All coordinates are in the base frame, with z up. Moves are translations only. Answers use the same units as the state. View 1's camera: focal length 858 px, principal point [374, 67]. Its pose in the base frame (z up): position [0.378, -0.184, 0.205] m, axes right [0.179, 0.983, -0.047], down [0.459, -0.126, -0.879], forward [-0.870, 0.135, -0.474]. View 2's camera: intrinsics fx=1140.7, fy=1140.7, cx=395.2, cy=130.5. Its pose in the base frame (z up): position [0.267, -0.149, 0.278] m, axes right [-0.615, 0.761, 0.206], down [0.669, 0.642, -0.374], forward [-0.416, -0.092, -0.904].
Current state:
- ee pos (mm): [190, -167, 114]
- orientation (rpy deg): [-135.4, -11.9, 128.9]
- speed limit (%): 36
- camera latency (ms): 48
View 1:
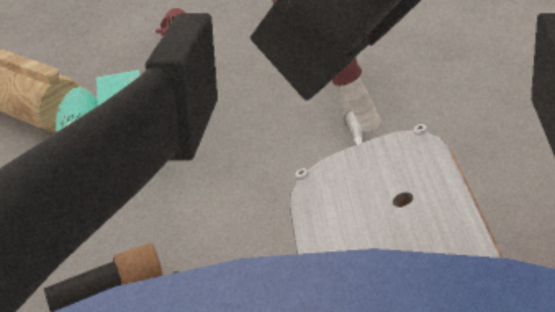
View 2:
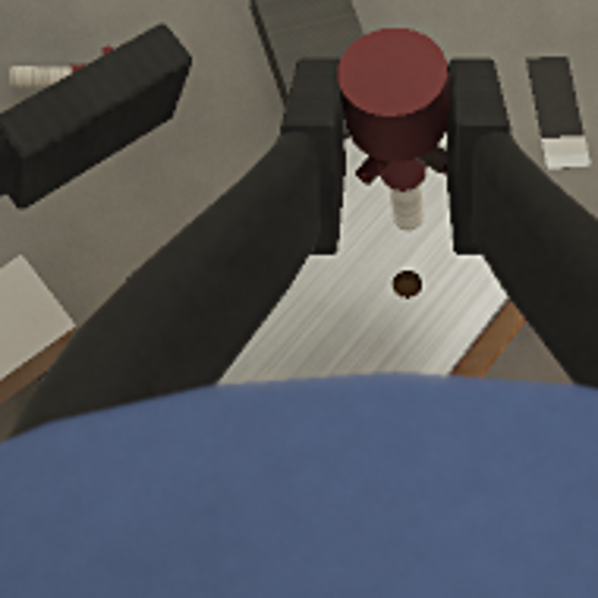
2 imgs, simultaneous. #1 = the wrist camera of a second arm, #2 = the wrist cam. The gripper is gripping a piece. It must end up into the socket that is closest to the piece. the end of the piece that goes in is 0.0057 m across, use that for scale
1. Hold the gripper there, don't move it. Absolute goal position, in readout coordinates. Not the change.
[190, -167, 114]
